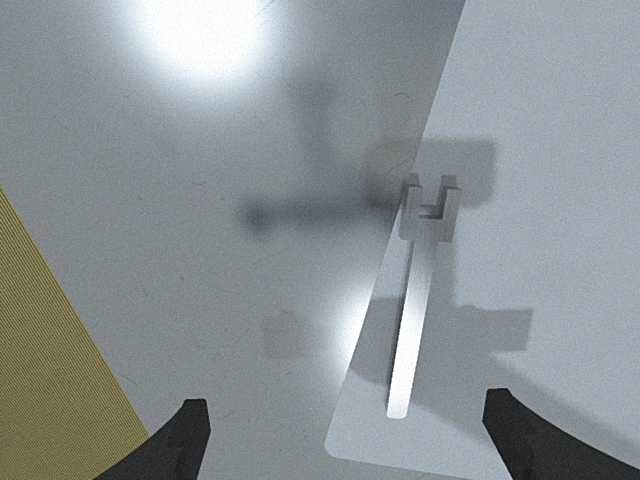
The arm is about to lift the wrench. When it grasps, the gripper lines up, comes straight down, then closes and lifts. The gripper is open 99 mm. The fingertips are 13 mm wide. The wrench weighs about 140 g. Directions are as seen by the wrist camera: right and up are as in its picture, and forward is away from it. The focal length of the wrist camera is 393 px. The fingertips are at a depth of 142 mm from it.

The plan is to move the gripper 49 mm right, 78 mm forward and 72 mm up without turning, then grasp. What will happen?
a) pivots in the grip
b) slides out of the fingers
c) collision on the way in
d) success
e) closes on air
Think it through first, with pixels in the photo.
Open fingertips: (336, 224) and (512, 218)
Their height above the table: 5 mm
Way in: clear.
The fingers overlap it by 3 mm from their tips.
Width at the pads: 29 mm
Once gripped, the pads press on it head-on.
Weight: about 140 g
Center of mass: (413, 302), 52 mm horizontally from the middle of where it's gripped
The pads can hold that.
Answer: d

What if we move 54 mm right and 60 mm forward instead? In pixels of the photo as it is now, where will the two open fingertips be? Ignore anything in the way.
(347, 362) and (539, 356)

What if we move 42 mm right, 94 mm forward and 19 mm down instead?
(324, 376) and (489, 370)

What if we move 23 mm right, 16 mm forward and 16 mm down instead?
(279, 435) and (524, 426)

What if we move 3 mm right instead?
(218, 415) and (493, 405)

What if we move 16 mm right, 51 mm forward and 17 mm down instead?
(272, 402) and (474, 395)

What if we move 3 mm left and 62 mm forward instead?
(237, 361) and (428, 355)
